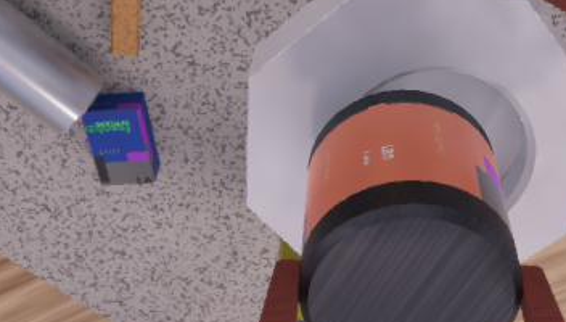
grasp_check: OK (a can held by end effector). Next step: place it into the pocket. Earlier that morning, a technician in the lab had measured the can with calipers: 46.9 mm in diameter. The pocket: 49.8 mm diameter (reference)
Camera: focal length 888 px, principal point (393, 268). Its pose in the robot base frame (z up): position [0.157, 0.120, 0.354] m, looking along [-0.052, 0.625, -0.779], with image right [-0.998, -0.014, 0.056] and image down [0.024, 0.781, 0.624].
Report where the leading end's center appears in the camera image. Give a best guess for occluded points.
(401, 170)
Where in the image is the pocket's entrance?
(435, 160)
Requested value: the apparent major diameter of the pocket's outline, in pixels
187
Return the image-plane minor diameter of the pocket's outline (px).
161
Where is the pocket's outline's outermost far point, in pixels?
(442, 235)
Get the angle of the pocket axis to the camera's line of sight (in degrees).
31
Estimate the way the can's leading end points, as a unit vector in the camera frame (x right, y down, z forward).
[-0.04, -0.62, 0.79]
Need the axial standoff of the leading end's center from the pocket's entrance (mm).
12
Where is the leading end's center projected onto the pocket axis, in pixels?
(438, 184)
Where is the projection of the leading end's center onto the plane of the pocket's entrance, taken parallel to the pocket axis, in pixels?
(399, 146)
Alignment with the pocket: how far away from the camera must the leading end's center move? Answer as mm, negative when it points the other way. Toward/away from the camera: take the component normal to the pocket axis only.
+5
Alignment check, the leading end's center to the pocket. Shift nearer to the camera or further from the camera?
further
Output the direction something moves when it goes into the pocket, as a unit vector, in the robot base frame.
[-0.02, 0.02, -1.00]
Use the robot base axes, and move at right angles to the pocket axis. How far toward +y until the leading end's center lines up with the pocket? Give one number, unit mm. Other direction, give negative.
+4
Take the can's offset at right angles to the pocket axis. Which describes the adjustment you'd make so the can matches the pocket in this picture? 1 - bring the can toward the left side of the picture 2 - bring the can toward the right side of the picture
2
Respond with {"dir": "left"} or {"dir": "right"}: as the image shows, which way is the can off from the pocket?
{"dir": "left"}
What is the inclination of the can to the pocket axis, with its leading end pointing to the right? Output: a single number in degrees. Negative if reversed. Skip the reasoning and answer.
0
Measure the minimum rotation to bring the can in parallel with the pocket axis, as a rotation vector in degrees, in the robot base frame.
[0, 0, 0]
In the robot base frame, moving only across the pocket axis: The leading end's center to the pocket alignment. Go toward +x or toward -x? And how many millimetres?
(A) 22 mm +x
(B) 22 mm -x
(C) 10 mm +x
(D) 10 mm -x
D
